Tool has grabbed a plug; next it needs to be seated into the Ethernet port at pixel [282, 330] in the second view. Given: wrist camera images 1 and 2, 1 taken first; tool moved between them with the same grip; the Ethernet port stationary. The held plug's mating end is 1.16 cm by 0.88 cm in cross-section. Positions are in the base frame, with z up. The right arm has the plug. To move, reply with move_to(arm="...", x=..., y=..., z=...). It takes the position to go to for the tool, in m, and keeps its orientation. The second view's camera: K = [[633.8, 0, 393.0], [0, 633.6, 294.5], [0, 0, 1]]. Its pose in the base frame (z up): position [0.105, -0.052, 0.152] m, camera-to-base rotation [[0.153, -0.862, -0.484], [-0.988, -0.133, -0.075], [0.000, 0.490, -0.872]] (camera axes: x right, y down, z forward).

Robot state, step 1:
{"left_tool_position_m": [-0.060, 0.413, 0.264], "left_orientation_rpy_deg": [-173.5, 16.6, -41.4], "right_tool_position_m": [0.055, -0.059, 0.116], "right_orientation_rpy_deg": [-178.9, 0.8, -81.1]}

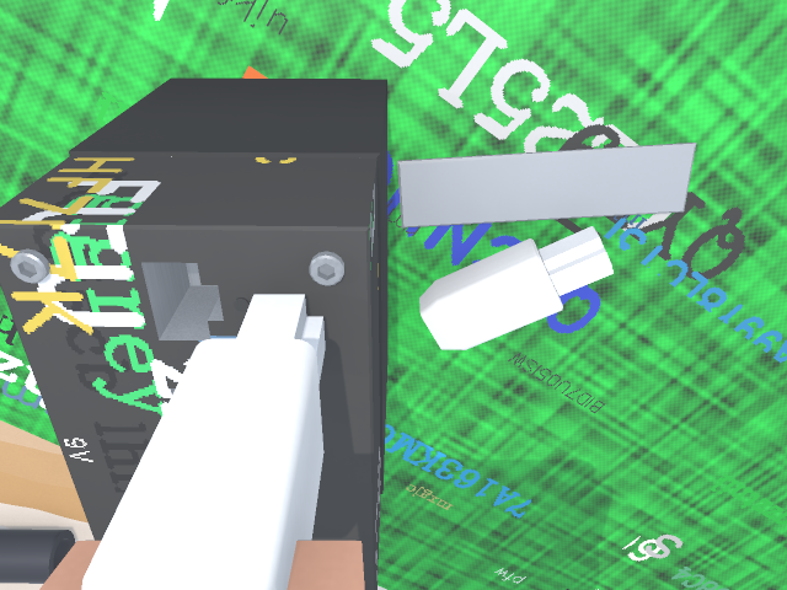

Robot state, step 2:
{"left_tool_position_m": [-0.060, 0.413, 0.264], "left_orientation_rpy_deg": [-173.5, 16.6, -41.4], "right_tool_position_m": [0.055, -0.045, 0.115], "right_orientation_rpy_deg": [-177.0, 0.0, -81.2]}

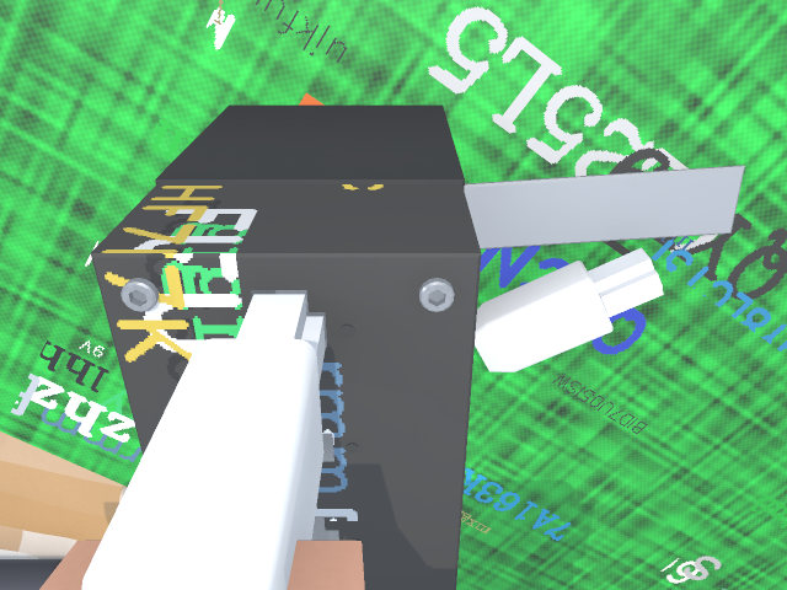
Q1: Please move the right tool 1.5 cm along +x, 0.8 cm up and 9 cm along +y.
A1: move_to(arm="right", x=0.070, y=0.045, z=0.123)
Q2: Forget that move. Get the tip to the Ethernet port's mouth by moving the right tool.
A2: move_to(arm="right", x=0.055, y=-0.045, z=0.115)
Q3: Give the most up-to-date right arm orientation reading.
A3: [-177.0, 0.0, -81.2]
